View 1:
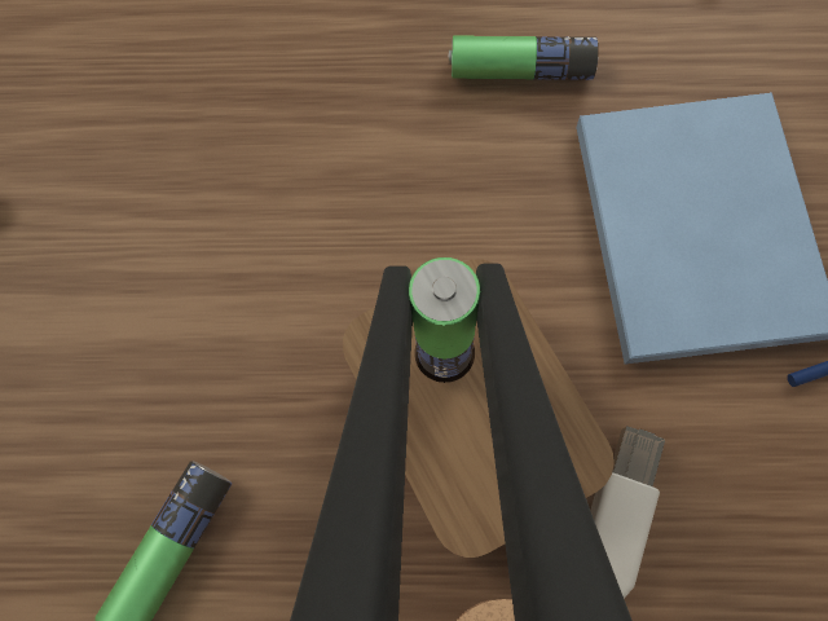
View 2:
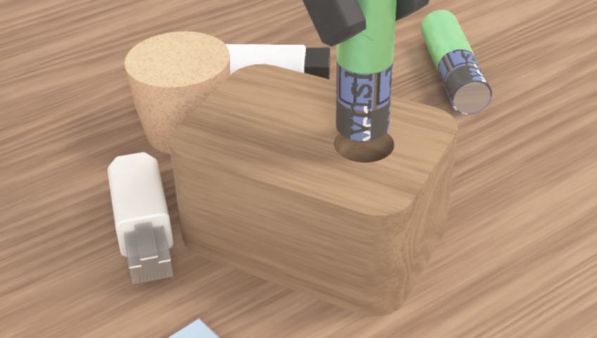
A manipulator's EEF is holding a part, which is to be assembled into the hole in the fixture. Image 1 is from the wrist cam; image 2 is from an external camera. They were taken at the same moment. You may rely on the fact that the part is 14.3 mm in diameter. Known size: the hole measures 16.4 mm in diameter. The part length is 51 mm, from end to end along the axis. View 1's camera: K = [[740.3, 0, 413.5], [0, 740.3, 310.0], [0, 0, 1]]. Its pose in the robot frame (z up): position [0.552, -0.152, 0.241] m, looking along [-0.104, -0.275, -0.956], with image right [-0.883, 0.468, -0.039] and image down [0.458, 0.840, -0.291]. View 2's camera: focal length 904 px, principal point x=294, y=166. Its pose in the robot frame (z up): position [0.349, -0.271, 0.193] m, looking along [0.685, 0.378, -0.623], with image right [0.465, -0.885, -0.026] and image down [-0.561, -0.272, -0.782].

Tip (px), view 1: x=444, y=351
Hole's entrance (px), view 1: x=444, y=352
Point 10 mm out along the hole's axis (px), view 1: x=444, y=343
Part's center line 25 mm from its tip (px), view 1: x=444, y=324
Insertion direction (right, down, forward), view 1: [0.04, 0.29, 0.96]
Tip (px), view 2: x=362, y=126
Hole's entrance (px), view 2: x=364, y=143
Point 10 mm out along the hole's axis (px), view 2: x=364, y=113
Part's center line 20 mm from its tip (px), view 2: x=364, y=62
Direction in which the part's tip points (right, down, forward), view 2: [0.02, 0.78, 0.62]
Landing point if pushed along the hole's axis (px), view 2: x=362, y=142
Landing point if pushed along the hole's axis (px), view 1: x=444, y=355
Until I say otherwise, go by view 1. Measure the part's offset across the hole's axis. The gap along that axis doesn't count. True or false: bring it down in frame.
False
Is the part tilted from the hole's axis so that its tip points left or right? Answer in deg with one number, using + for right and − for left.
0
